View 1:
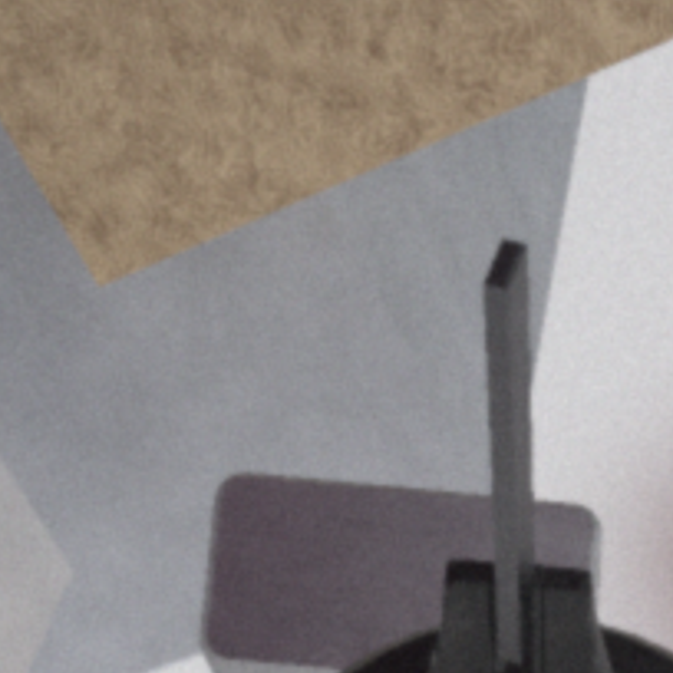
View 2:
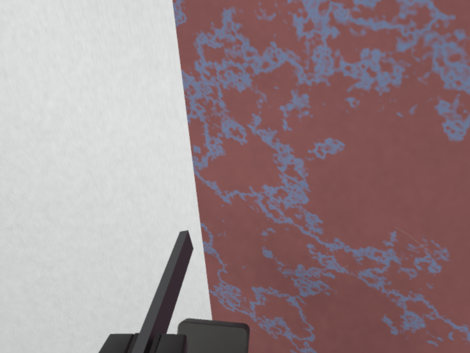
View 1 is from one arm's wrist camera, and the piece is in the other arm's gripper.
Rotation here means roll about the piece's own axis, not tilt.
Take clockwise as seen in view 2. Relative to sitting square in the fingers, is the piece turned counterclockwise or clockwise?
Counterclockwise

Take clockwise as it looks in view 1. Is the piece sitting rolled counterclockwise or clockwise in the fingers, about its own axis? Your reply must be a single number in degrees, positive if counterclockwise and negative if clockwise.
-11
